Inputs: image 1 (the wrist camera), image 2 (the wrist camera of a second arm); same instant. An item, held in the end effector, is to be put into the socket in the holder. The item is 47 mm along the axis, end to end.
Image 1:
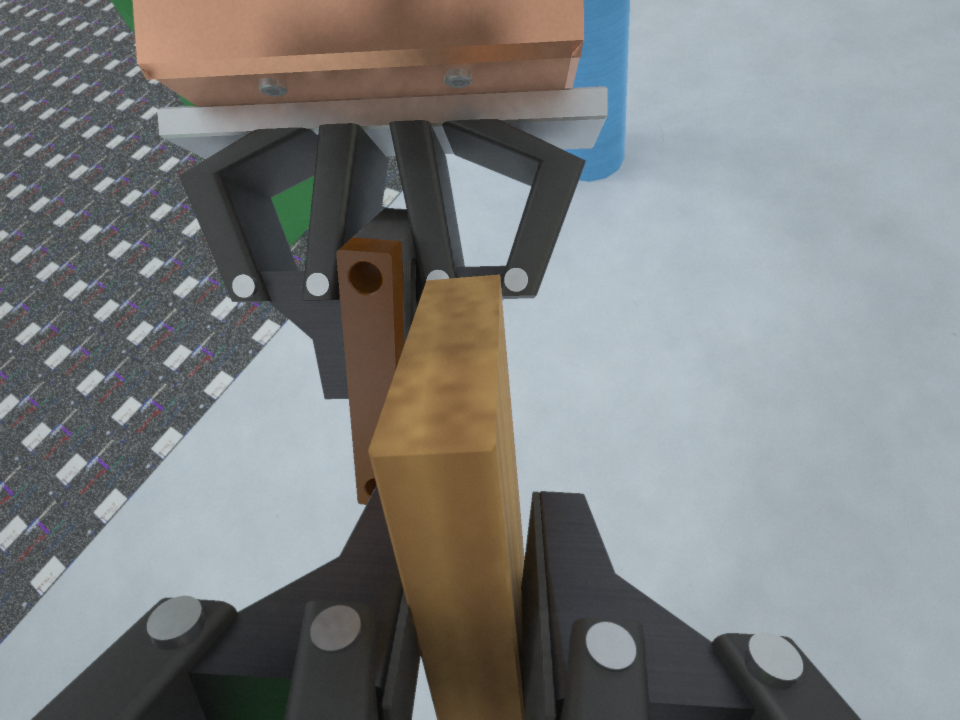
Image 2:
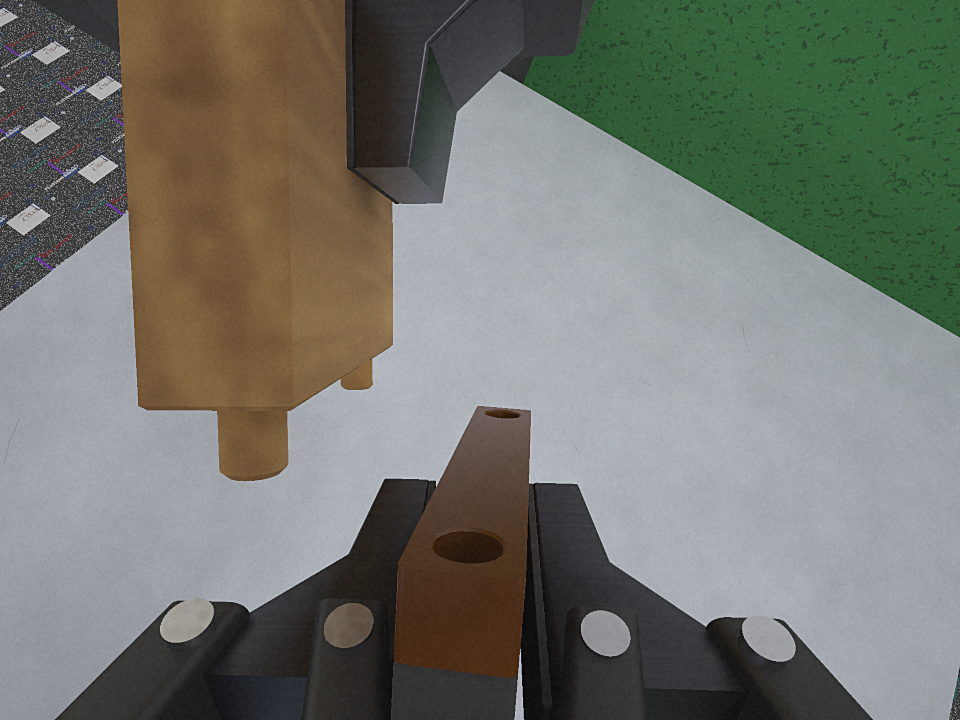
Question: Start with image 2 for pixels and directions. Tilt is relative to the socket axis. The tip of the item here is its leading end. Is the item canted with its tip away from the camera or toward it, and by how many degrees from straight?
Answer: Tip toward the camera, 2°
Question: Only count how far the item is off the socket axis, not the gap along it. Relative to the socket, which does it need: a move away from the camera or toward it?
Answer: toward
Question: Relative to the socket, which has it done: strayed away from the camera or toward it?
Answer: away
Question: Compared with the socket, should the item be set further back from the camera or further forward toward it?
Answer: Further forward
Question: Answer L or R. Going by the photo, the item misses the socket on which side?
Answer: L
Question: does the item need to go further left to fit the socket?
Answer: no
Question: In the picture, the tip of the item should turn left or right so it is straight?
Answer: left
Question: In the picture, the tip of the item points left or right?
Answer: right
